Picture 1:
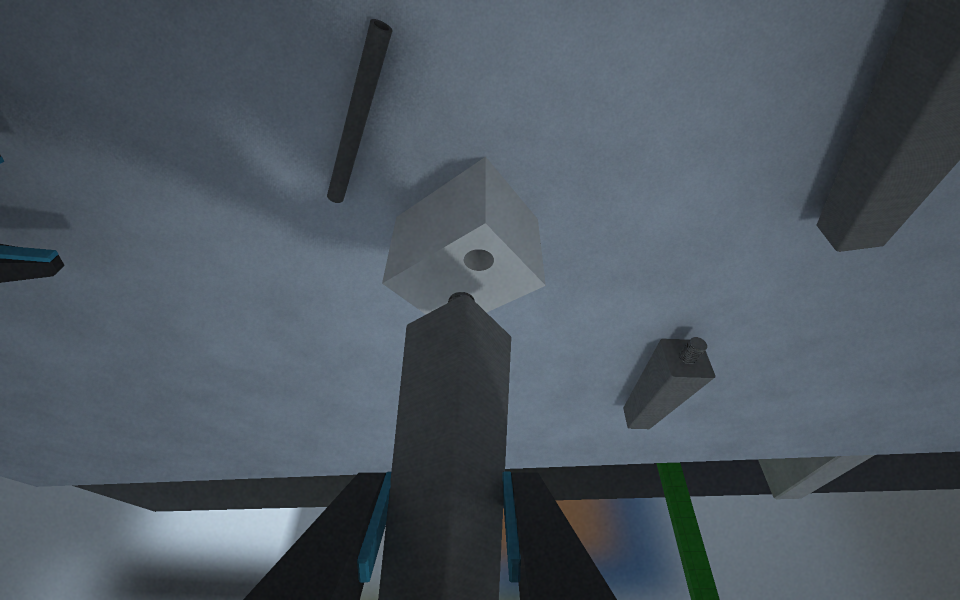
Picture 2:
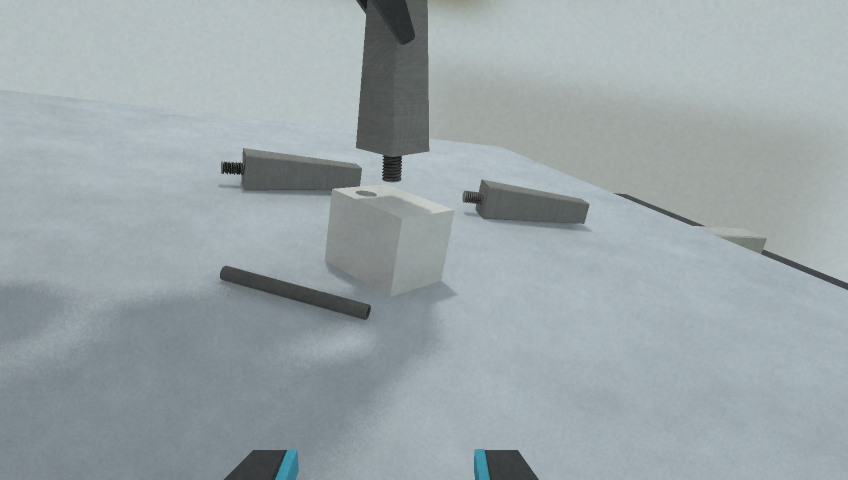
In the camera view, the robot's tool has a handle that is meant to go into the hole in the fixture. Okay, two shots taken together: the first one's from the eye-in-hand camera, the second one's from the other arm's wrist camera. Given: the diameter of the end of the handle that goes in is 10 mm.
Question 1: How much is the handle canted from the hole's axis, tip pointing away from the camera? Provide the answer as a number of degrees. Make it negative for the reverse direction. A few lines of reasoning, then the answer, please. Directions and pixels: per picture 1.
Tip at [461, 300]
50 mm back along its center line: [452, 426]
If it were straight, that would be at [455, 434]
The difference has a component of 7.3 px toward the camera
At about 1.36 px/mm, that's 7.3 / 1.36 = 5.4 mm
Its back end leans asin(5.4 / 50) = 6° that way, so its tip points away from the camera
=> 6
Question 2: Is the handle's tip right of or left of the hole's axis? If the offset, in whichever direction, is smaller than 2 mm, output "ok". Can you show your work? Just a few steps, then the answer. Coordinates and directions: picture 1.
Tip at [461, 300], hole at [478, 260]
Gap along the axis ≈ 9.9 mm
Pushed straight in, it lands at [462, 280]
Its miss has a component of 15.4 px left
Scale that way ≈ 2.7 px/mm
Offset = 15.4 / 2.7 = 5.7 mm
=> left
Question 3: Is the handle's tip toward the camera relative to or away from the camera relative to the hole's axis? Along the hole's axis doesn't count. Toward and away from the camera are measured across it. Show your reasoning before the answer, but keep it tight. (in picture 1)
Picture 1: tip at [461, 300], hole at [478, 260]
Picture 2: tip at [391, 180], hole at [366, 193]
Let g be the gap along the axis, d the offset away from picture 1's camera, and s the offset to the right in picture 1
s ≈ -5.7 mm
In picture 1 it looks 14.8 mm out along the axis: 0.71 g + 0.7 d + 0.02 s = 14.8
In picture 2 it looks 11.6 mm across the axis (right is positive): 1.0 d - 0.08 s = 11.6
Solving: g = 10.0 mm, d = 11.1 mm
=> away
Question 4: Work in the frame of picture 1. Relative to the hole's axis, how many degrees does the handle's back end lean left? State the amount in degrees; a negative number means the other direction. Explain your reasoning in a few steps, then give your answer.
Tip at [461, 300]
50 mm back along its center line: [452, 426]
If it were straight, that would be at [455, 434]
The difference has a component of 2.7 px left
At about 3.52 px/mm, that's 2.7 / 3.52 = 0.8 mm
Its back end leans asin(0.8 / 50) = 1° that way, so its tip points right
=> 1
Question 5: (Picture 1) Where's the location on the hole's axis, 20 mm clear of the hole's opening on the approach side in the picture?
[478, 303]
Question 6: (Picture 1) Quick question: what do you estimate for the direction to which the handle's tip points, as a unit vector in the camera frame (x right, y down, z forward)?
[0.02, -0.70, 0.71]
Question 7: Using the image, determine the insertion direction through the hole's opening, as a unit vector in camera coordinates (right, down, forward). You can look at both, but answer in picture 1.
[0.01, -0.77, 0.63]
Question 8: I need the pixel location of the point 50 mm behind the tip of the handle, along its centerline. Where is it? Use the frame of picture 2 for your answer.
[395, 75]
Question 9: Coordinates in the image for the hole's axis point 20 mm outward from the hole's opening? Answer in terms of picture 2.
[371, 155]
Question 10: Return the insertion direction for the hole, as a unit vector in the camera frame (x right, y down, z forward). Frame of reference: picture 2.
[-0.16, 0.93, 0.32]
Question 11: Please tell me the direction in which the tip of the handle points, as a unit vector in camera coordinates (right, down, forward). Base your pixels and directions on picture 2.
[-0.06, 0.93, 0.35]
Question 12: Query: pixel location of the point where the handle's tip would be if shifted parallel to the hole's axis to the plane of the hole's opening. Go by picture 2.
[388, 199]
